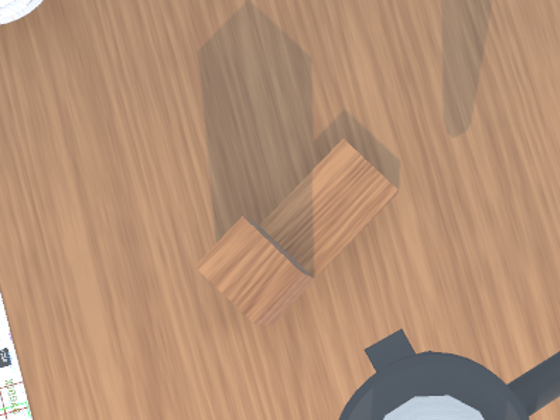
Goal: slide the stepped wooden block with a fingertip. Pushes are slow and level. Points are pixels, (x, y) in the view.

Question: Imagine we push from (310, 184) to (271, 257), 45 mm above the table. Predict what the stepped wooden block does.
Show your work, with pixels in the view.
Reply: In the view, it goes mostly down.
The center of mass is at (275, 257). Projected to the push's height, it's at (271, 255).
The push's line passes through the center of mass.
Pushing down, through the center of mass, slides it with almost no turn.
Answer: It slides along with almost no turn.
